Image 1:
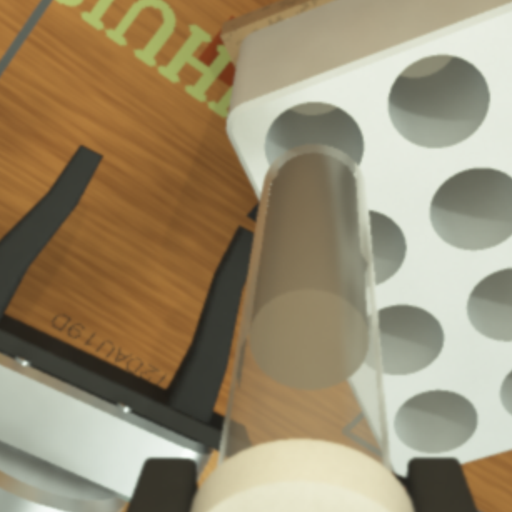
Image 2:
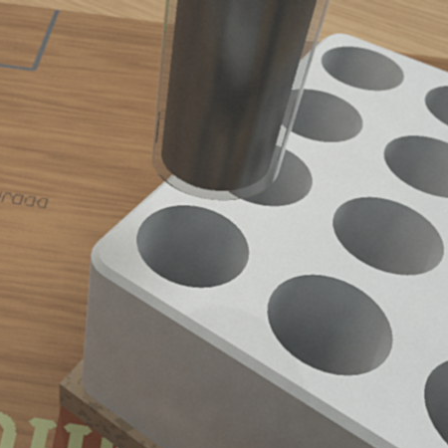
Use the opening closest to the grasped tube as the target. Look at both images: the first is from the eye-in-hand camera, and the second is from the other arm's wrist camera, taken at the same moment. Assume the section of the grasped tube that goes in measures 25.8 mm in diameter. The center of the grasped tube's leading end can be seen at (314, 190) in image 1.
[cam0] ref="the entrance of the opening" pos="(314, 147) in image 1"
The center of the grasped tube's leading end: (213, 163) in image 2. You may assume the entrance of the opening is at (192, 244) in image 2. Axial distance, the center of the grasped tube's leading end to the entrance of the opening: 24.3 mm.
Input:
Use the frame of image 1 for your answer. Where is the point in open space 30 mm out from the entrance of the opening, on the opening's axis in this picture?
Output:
(316, 202)
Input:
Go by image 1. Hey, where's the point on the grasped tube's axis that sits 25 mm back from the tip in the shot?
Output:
(312, 238)
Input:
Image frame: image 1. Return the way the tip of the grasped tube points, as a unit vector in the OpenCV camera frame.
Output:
[0.03, -0.40, 0.92]
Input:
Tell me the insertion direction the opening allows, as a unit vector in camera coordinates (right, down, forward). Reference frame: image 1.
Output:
[0.00, -0.46, 0.89]
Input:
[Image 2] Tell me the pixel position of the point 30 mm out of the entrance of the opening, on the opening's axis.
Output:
(221, 139)
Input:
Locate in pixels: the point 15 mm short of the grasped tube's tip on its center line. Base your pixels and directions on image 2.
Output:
(226, 96)
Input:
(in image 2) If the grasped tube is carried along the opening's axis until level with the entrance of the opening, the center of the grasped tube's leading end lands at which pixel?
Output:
(191, 244)
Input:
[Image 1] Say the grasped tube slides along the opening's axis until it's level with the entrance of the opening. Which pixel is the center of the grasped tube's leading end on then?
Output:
(313, 147)
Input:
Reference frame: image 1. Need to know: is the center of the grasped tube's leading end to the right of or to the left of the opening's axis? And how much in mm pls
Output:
Left, 0.3 mm
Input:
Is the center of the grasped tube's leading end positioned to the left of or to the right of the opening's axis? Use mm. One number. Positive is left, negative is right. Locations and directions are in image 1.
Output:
+0.3
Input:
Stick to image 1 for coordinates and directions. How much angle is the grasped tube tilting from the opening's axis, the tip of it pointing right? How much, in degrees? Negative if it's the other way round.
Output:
+1.5
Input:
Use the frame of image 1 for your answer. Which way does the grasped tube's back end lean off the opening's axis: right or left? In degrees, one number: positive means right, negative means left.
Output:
-1.5
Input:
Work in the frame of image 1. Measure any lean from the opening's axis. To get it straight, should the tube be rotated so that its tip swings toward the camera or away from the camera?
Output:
Toward the camera
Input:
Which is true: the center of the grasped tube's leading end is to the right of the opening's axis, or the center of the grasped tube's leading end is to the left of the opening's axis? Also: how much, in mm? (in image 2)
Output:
Left, 0.2 mm
